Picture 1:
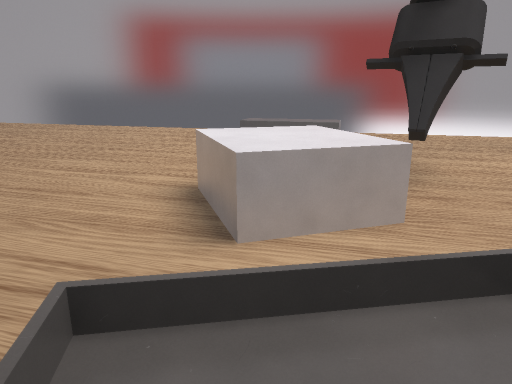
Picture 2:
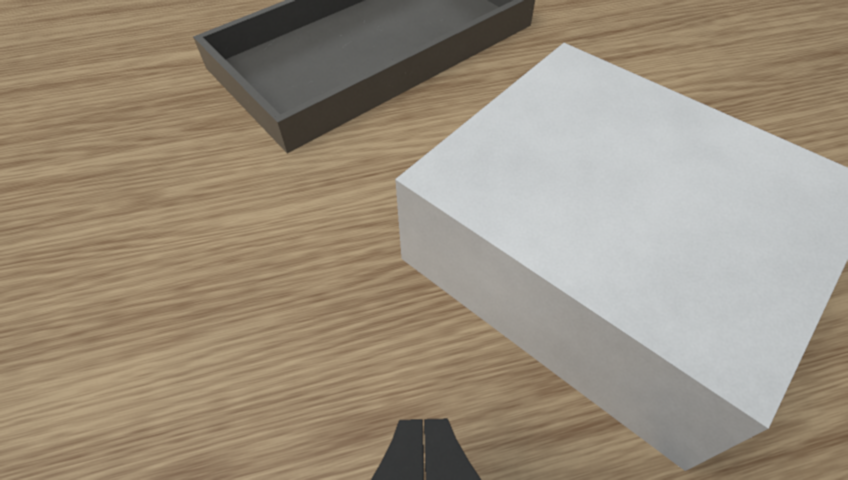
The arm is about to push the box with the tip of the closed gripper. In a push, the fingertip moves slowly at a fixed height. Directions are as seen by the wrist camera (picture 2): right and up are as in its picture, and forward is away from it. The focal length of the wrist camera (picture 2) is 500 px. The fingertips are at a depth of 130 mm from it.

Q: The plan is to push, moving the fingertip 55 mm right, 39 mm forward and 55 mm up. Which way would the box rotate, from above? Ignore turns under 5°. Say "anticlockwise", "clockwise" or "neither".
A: neither

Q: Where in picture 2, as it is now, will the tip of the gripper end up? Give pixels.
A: (587, 235)

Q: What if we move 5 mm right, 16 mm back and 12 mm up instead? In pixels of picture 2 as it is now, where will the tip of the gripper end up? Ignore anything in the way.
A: (445, 420)

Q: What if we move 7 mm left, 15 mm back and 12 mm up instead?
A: (393, 421)
